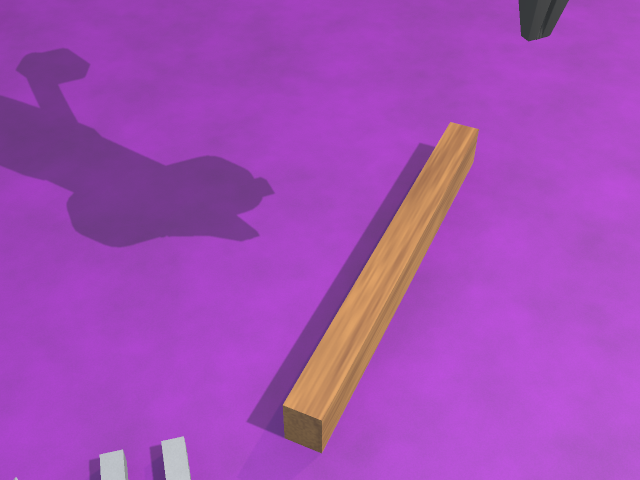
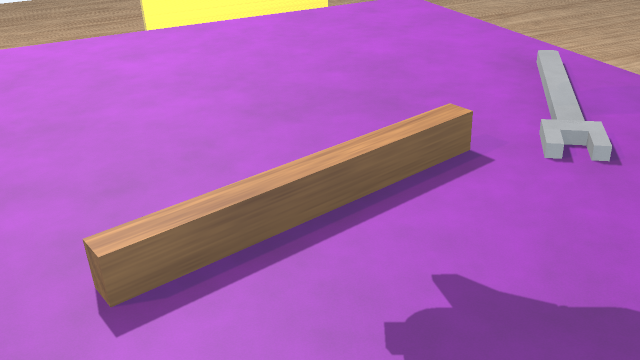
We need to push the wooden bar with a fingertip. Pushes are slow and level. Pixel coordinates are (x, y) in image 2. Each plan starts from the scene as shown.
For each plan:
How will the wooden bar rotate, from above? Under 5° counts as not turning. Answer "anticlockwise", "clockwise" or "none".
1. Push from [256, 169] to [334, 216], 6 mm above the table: anticlockwise
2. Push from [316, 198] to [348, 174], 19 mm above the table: none
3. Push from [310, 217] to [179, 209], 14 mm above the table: clockwise
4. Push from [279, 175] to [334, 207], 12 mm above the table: anticlockwise
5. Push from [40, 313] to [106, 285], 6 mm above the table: none
